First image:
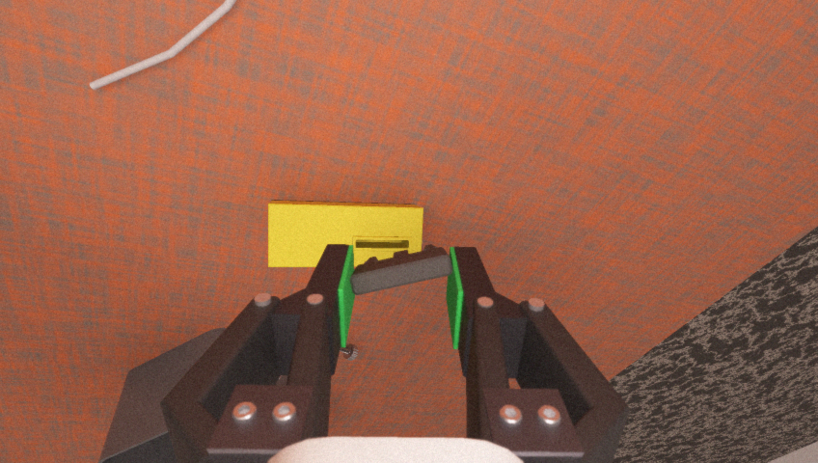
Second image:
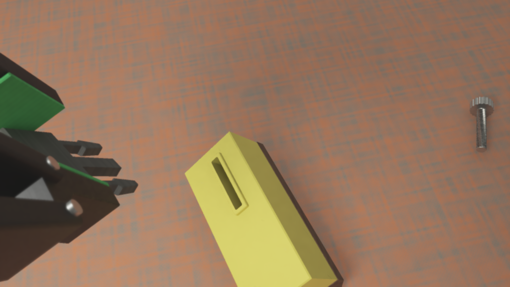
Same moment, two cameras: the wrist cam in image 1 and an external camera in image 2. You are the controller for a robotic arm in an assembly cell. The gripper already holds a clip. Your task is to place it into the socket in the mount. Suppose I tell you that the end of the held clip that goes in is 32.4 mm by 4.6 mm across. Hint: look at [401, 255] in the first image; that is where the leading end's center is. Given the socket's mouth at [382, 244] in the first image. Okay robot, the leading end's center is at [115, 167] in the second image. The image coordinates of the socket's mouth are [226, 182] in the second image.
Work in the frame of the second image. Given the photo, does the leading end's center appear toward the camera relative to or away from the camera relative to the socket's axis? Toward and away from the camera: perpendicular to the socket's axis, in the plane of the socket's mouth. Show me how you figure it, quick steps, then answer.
The second image: leading end at [115, 167], socket at [226, 182]
The first image: leading end at [401, 255], socket at [382, 244]
Let g be the gap along the axis, d the offset away from the second image's camera, and s the offset downward in the second image
s ≈ 6.2 mm
In the second image it looks 46.3 mm out along the axis: 0.63 g + 0.77 d - 0.01 s = 46.3
In the first image it looks 2.9 mm across the axis (right is positive): 1.0 d + 0.04 s = 2.9
Solving: g = 70.3 mm, d = 2.7 mm
=> away
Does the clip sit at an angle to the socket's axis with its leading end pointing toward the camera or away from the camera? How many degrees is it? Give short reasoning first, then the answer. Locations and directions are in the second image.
Leading end at [115, 167]
20 mm back along its center line: [77, 166]
If it were straight, that would be at [75, 157]
The difference has a component of 4.0 px toward the camera
At about 1.55 px/mm, that's 4.0 / 1.55 = 2.6 mm
Its rear end leans asin(2.6 / 20) = 7° that way, so its leading end points away from the camera
=> away, 7°
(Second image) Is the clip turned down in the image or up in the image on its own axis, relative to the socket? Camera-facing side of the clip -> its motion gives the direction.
up
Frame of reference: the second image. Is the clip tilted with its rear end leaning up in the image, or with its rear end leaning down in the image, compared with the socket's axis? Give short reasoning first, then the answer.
Leading end at [115, 167]
20 mm back along its center line: [77, 166]
If it were straight, that would be at [75, 157]
The difference has a component of 7.7 px down in the image
At about 2.61 px/mm, that's 7.7 / 2.61 = 3.0 mm
Its rear end leans asin(3.0 / 20) = 9° that way, so its leading end points up in the image
=> down
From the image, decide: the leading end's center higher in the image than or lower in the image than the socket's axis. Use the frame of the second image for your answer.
lower
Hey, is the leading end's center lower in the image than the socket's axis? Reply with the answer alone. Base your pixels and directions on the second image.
yes
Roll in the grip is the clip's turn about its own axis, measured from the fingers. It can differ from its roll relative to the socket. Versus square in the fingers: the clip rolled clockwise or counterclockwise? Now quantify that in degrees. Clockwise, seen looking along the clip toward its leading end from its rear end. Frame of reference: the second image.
counterclockwise, 14°
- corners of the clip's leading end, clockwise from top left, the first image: [369, 257], [432, 243], [434, 253], [371, 267]
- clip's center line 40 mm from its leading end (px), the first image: [401, 272]
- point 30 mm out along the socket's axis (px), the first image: [390, 253]
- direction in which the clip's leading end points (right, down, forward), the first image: [-0.02, -0.11, 0.99]
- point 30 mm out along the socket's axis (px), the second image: [188, 172]
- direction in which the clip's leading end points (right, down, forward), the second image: [0.49, 0.07, 0.87]
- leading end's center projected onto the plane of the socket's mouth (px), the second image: [219, 193]
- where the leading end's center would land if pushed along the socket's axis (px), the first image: [379, 233]
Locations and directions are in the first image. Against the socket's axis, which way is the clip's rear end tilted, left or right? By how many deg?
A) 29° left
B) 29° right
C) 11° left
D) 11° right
C
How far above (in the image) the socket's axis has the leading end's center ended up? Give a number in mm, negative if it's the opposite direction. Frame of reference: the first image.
6.6
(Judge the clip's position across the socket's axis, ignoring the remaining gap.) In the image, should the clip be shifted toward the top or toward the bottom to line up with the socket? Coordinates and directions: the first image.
Toward the bottom
